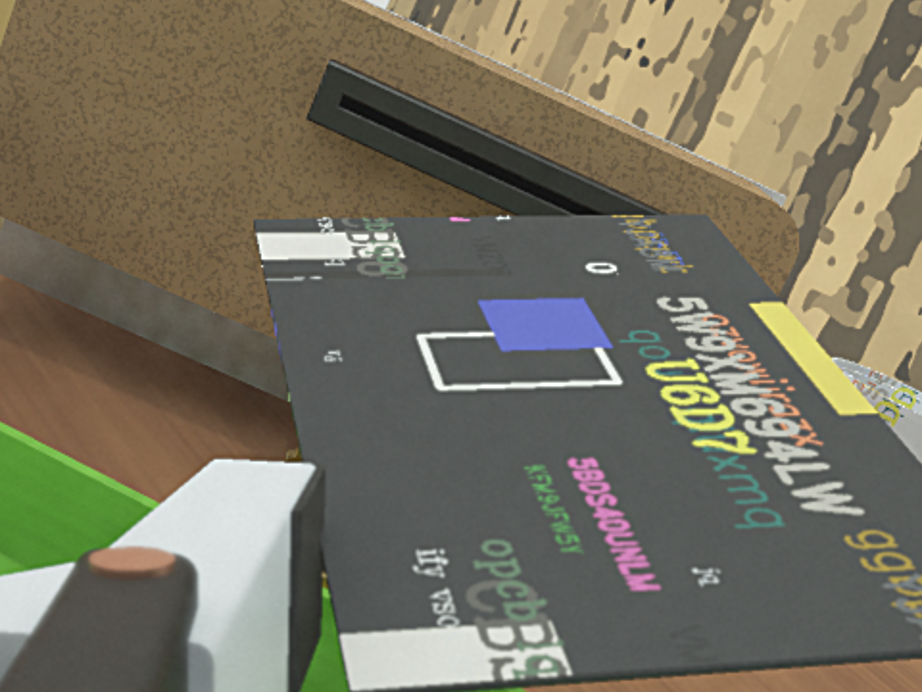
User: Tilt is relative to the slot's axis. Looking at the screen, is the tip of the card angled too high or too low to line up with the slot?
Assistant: Too high

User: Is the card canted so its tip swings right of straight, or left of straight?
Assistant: Left

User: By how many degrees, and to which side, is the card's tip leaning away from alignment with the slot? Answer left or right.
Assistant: 14.0 degrees, left

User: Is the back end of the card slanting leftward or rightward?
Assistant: It slants rightward.

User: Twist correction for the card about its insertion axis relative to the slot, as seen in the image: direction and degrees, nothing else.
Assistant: clockwise 21.3°

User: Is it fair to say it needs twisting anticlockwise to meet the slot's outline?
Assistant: No

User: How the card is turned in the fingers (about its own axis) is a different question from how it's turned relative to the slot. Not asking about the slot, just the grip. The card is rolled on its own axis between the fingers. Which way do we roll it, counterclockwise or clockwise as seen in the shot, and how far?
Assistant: Counterclockwise, 1.6°

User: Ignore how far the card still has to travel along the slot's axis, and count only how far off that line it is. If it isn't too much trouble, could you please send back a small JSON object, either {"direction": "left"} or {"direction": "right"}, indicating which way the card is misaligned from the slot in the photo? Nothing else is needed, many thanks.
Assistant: {"direction": "right"}

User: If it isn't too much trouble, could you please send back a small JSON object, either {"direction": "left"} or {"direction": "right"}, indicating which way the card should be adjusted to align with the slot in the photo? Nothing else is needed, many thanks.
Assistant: {"direction": "left"}

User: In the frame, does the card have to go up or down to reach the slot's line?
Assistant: It has to go down in the frame.

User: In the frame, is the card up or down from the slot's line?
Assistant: It's up from the line in the frame.

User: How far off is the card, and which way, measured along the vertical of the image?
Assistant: 1.3 mm toward the top
